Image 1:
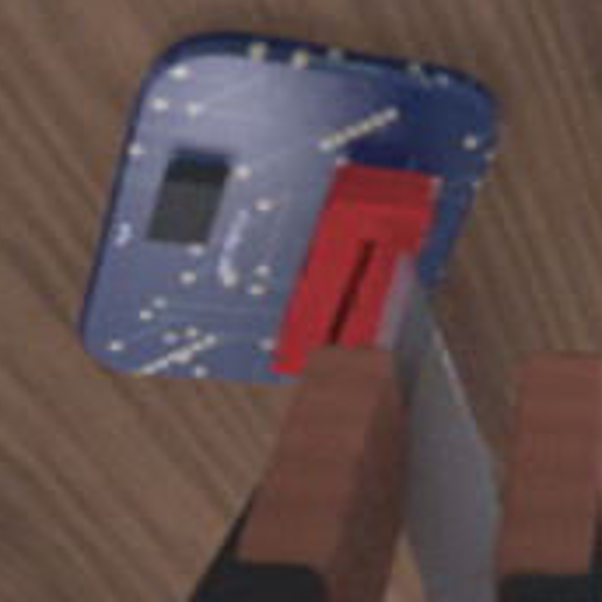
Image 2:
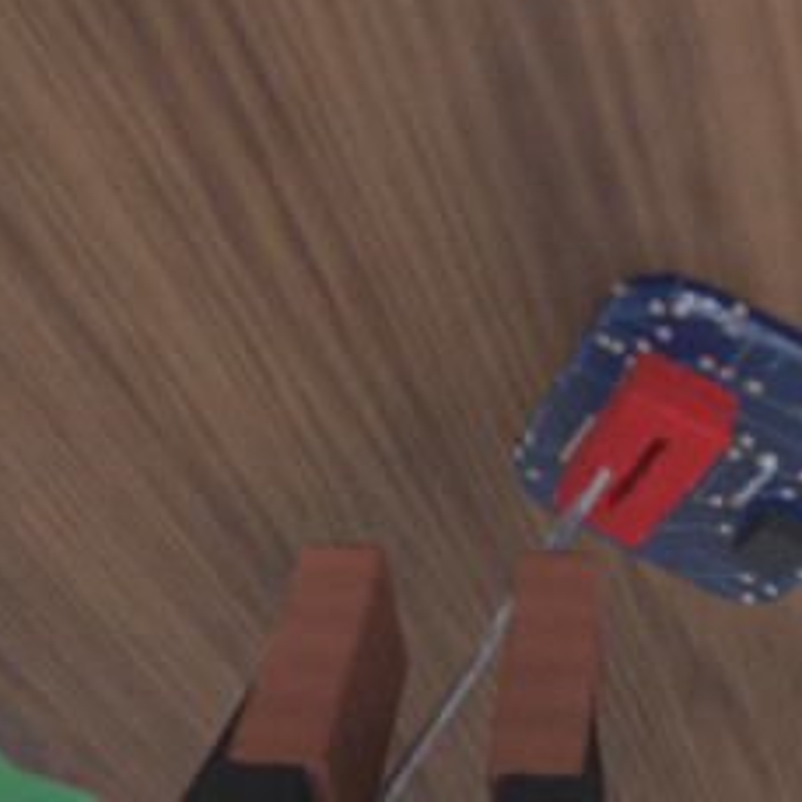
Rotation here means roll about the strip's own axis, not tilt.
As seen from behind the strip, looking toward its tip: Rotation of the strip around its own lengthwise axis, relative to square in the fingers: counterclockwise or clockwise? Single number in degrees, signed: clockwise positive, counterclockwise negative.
18.8

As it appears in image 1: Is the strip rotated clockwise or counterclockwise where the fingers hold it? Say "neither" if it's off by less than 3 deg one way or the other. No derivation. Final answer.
clockwise

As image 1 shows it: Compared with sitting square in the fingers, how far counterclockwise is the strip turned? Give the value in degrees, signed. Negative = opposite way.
-18.8
